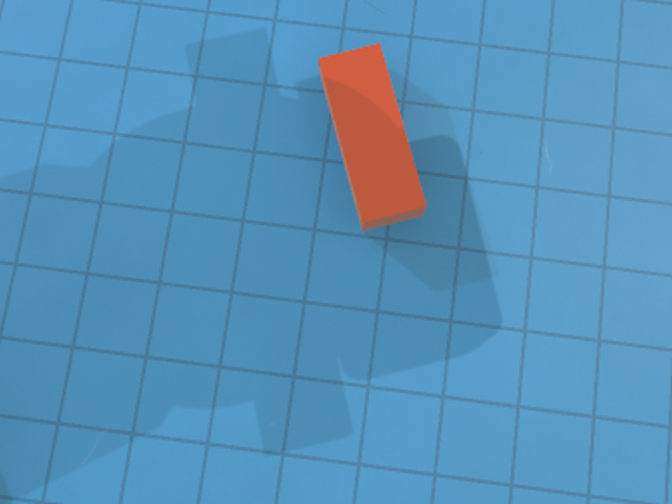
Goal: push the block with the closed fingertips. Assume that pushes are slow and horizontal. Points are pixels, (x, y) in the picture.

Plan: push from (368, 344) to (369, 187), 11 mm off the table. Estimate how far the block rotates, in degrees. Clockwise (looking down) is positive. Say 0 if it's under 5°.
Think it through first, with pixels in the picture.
In the picture, it goes mostly up.
The center of mass is at (371, 137).
The push's line passes through the center of mass.
Pushing up, through the center of mass, slides it with almost no turn.
Answer: 0
